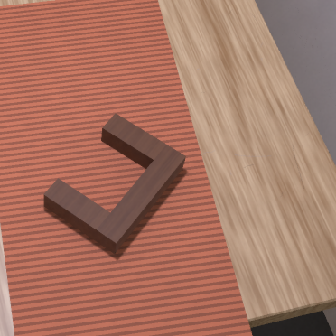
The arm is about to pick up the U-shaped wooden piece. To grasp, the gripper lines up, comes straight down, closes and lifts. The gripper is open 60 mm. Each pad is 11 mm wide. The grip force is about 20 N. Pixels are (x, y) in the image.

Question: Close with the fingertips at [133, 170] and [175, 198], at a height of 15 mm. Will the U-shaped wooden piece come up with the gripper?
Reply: Yes
